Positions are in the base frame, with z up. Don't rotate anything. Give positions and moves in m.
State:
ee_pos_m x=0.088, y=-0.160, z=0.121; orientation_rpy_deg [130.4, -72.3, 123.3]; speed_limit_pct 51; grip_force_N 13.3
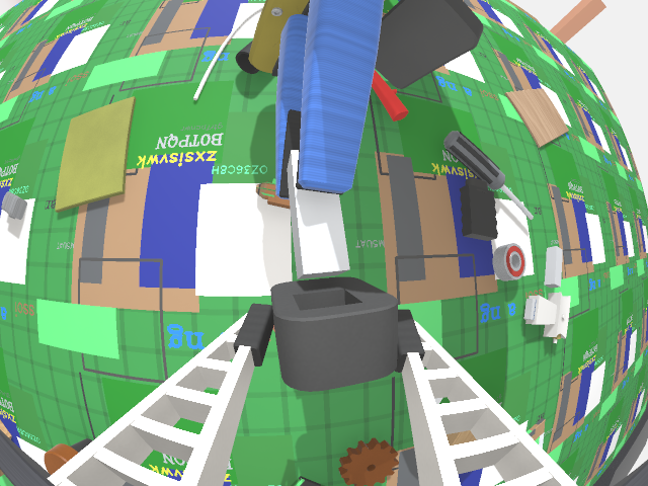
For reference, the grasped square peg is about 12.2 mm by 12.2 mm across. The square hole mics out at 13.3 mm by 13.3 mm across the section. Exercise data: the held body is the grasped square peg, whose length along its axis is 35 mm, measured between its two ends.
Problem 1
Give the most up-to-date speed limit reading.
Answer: 51%
